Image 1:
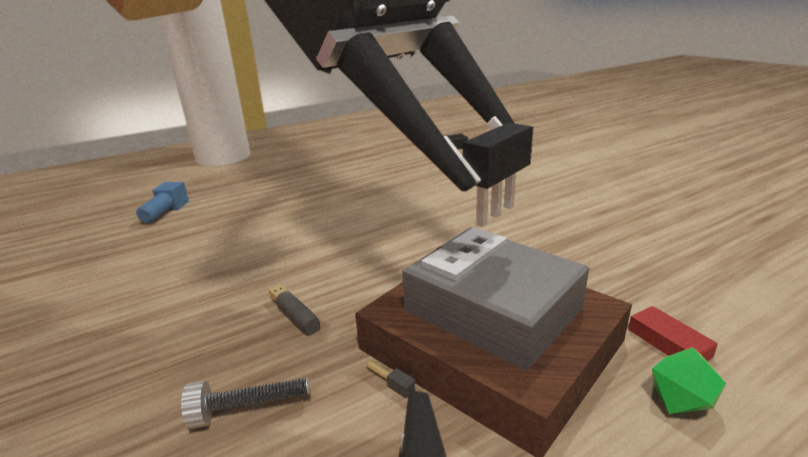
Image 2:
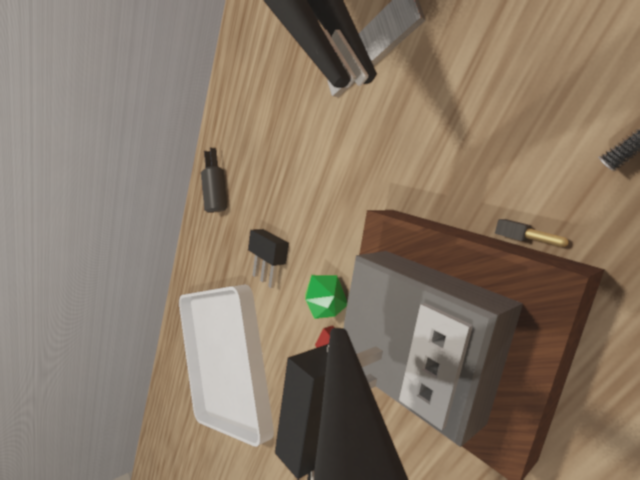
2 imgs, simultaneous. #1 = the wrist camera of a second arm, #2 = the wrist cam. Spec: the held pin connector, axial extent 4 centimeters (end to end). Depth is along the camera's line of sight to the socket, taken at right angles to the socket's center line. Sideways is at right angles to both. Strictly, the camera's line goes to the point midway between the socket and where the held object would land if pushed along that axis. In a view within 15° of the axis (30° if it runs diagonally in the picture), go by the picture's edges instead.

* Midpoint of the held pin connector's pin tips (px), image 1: [495, 215]
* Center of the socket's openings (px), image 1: [465, 248]
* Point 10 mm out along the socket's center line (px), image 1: [466, 231]
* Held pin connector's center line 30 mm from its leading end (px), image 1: [498, 155]
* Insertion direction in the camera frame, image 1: [0.04, 0.89, 0.45]
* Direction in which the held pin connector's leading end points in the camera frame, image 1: [0.04, 0.89, 0.46]
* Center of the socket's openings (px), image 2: [431, 366]
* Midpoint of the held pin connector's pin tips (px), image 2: [372, 380]
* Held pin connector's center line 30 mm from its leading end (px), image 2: [314, 408]
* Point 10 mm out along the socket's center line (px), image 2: [416, 374]
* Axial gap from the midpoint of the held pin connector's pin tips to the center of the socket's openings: 19.3 mm
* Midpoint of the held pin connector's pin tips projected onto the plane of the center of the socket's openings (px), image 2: [402, 365]
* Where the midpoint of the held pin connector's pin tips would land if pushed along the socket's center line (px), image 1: [493, 250]

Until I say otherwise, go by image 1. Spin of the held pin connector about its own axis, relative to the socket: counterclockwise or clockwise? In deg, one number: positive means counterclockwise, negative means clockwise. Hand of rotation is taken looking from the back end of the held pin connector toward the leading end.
0

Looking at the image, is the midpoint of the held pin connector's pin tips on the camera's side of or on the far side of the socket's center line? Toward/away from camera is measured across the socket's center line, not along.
Camera's side
